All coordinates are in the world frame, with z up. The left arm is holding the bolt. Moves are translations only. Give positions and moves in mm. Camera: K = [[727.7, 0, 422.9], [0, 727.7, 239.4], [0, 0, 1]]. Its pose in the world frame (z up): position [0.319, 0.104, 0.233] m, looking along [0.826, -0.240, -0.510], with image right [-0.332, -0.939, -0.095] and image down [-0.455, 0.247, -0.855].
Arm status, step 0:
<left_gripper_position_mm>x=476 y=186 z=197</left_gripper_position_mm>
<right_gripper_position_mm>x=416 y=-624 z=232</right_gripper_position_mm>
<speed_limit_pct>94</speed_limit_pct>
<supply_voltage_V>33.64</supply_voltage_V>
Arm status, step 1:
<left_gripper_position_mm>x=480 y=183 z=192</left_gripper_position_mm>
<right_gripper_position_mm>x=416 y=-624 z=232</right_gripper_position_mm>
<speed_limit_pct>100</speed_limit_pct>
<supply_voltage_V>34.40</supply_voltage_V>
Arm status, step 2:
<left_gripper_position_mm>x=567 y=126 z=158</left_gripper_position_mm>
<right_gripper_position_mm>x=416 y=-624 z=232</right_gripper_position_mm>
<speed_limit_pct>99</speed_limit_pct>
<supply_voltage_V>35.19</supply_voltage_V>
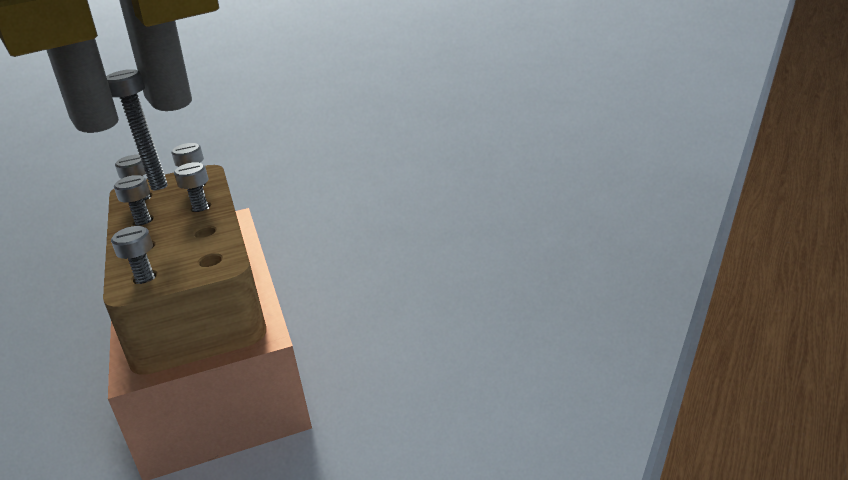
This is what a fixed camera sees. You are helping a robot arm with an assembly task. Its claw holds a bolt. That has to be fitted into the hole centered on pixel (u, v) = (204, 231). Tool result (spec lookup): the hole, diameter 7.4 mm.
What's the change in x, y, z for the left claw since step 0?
x=91 y=-60 z=-39
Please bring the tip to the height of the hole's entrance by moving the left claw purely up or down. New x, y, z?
x=567 y=126 z=141
